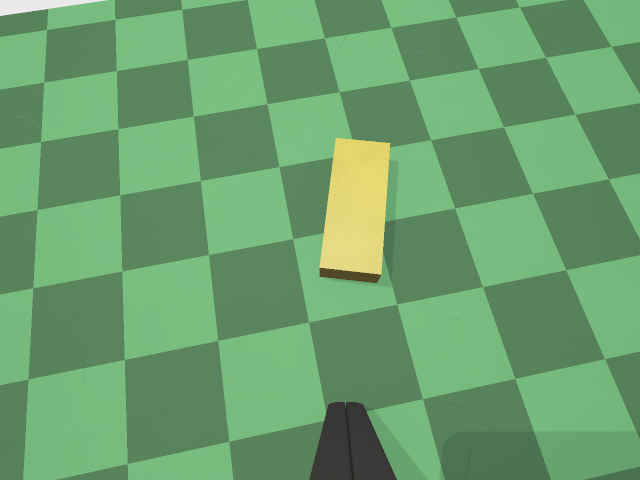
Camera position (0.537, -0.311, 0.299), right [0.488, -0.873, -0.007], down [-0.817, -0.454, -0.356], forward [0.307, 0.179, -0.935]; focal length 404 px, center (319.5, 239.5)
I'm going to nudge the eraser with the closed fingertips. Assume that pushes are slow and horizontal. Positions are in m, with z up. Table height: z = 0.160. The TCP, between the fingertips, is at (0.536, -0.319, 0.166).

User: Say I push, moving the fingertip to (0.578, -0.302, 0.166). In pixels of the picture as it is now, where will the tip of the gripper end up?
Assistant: (358, 267)

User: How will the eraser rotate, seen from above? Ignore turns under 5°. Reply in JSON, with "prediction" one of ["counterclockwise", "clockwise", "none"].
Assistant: {"prediction": "none"}

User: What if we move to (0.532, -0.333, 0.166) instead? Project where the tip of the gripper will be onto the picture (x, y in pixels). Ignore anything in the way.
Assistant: (378, 448)
